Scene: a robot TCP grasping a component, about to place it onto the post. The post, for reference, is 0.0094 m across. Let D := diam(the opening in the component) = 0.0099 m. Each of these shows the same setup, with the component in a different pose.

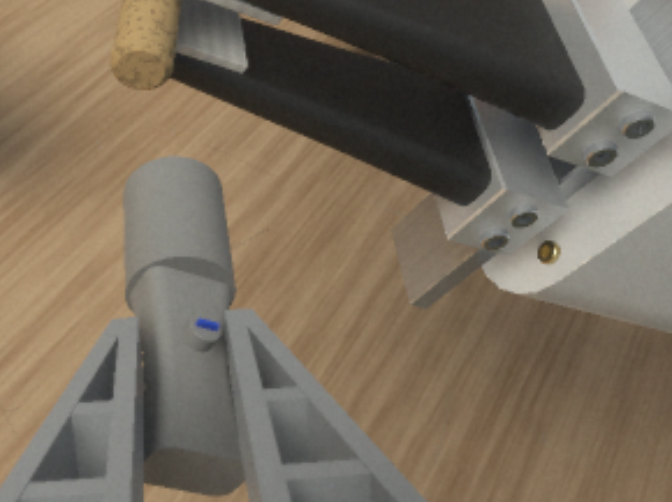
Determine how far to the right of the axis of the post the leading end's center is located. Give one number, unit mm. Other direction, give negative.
7
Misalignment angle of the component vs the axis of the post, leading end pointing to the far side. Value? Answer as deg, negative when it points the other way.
5
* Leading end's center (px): [172, 192]

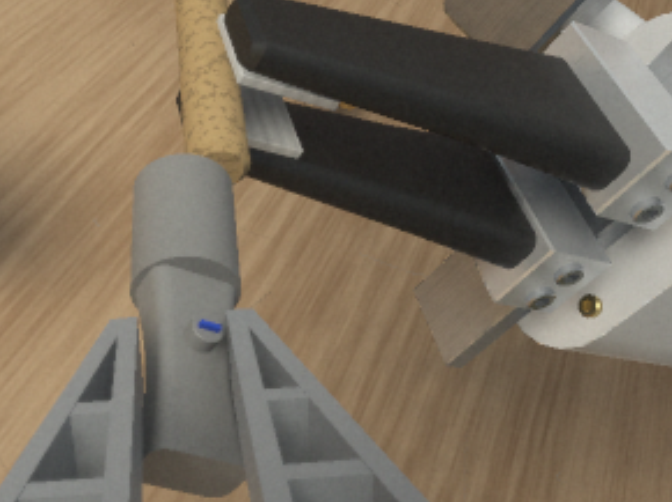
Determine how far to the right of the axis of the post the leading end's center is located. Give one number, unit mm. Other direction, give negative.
-5
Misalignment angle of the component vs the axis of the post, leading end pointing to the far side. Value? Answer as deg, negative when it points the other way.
-1
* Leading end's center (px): [182, 189]

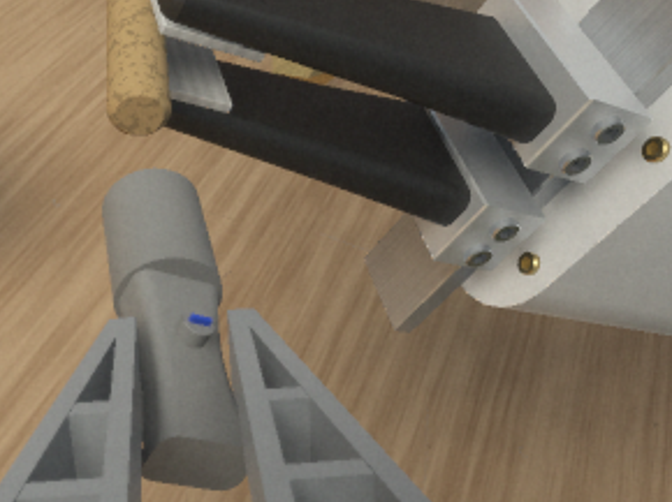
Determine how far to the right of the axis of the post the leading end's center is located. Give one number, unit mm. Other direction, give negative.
1
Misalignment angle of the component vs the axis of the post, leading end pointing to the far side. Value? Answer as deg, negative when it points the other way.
5
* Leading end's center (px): [150, 206]

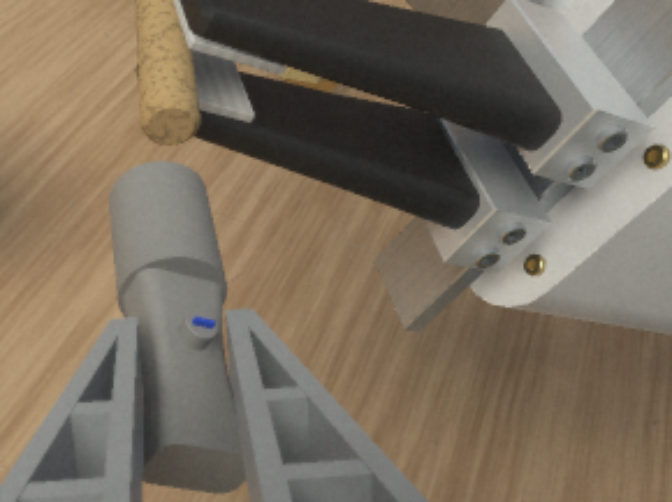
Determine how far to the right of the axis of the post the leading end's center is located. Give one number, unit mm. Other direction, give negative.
-3
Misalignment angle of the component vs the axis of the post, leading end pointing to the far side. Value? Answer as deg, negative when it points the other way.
2
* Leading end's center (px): [157, 198]

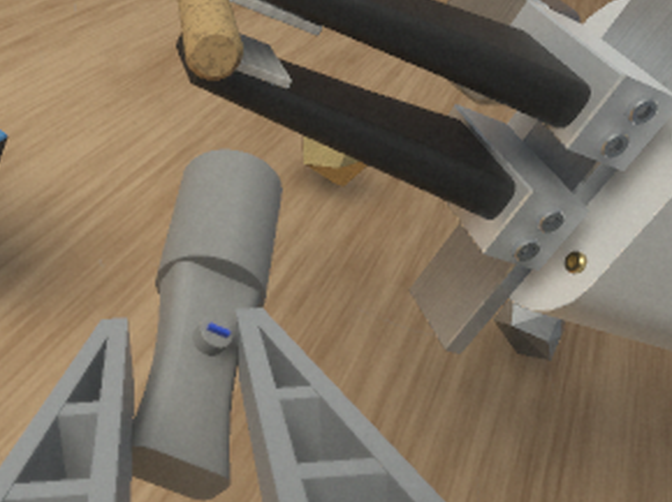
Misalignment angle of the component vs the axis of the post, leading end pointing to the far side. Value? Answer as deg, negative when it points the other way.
-13
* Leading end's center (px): [232, 184]

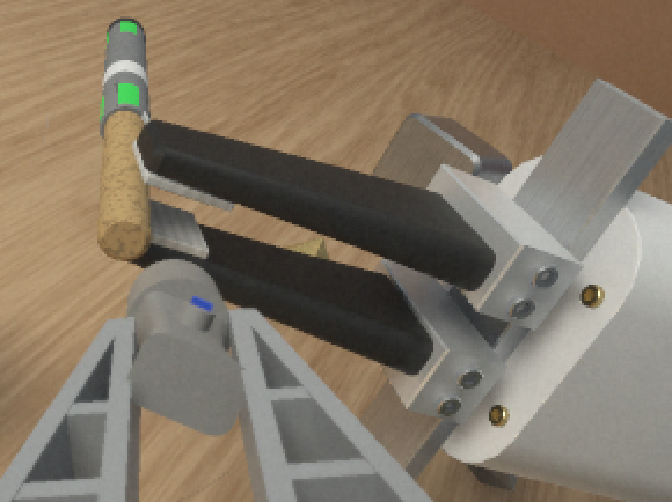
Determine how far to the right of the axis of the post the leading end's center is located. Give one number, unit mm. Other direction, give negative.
8
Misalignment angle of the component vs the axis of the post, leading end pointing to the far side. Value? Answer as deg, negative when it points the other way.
21
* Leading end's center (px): [173, 305]
